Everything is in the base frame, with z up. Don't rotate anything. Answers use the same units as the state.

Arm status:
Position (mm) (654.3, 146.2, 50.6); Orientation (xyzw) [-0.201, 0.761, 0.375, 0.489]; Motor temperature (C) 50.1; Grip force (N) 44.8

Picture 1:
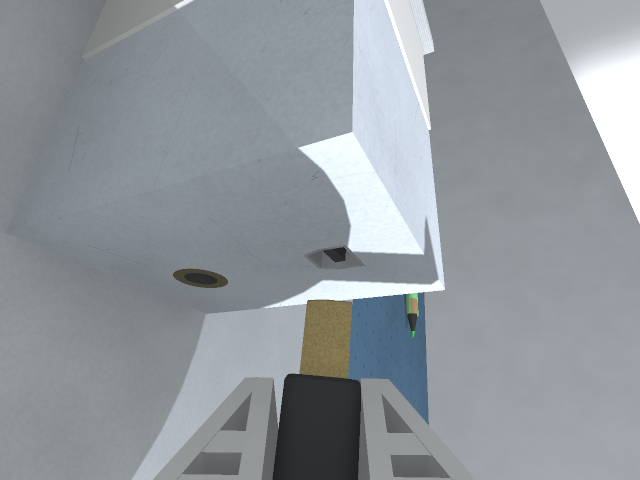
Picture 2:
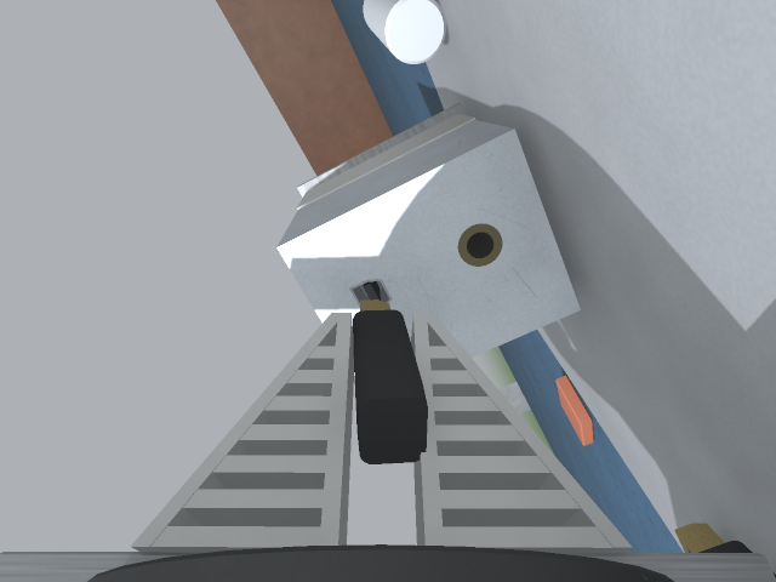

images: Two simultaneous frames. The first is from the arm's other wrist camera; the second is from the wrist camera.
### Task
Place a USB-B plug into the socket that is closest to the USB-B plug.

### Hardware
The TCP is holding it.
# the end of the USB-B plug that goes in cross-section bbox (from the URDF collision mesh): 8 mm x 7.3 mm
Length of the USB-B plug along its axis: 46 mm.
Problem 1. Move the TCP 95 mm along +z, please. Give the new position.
(654.3, 146.2, 145.6)
